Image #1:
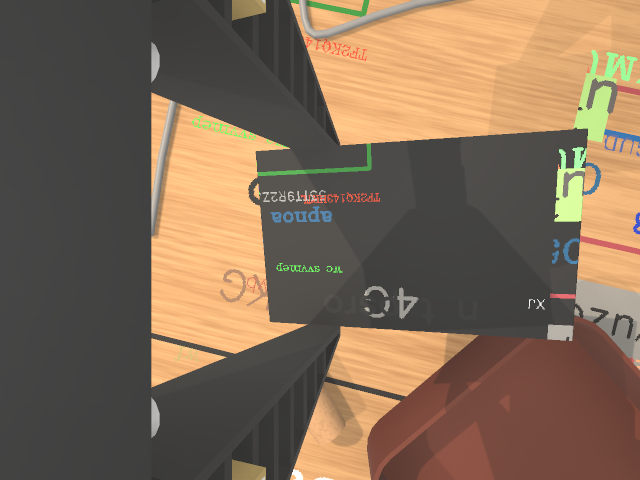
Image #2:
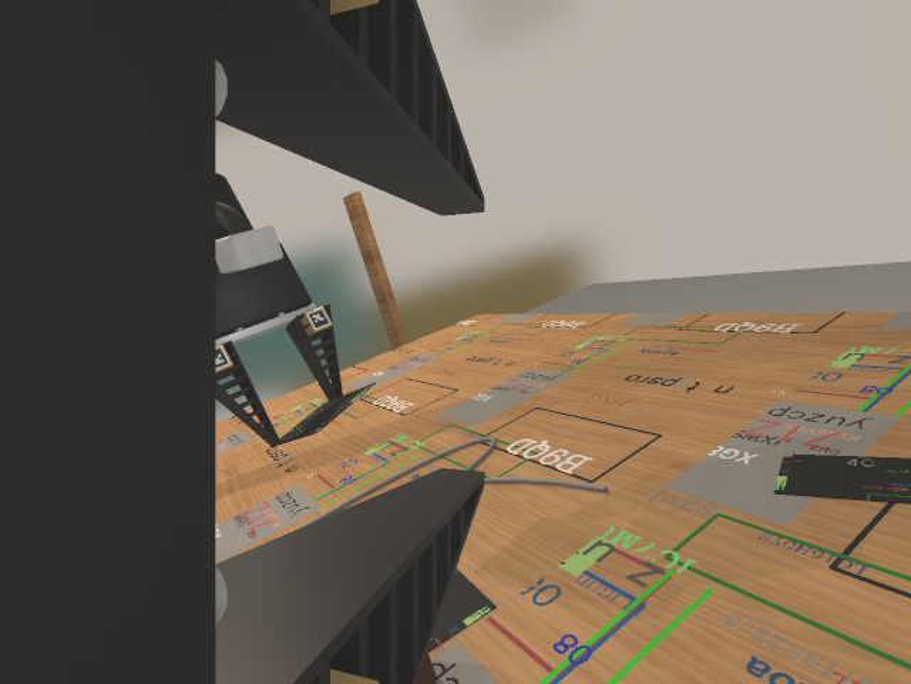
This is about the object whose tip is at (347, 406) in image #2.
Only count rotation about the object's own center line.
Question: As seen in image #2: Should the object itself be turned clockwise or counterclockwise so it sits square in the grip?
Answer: Clockwise
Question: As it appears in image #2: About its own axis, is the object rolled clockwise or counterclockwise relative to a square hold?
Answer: Counterclockwise
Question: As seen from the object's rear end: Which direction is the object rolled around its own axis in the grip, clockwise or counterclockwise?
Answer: Clockwise
